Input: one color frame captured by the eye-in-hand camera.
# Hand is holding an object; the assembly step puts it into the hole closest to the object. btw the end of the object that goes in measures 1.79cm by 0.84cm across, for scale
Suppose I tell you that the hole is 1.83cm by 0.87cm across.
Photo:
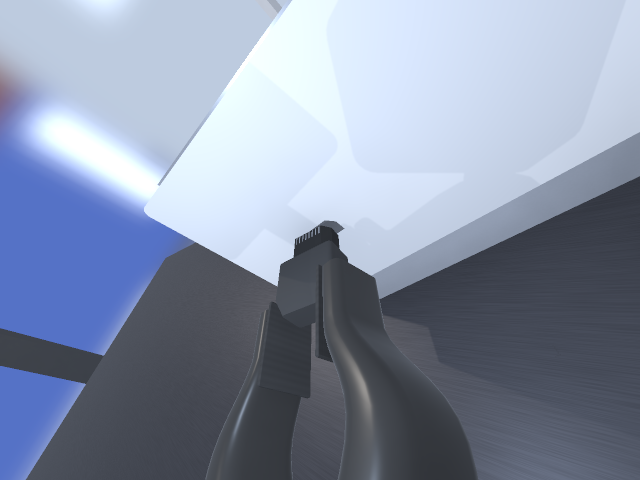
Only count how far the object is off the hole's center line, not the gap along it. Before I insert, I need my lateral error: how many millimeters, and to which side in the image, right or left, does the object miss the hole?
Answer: 2.7 mm, left
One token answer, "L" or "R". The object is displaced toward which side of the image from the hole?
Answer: L
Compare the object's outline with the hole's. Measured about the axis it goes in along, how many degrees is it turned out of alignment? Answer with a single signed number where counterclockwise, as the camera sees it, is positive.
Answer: -9 degrees
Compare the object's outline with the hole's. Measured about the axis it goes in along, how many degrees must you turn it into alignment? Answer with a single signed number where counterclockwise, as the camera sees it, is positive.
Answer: +9 degrees
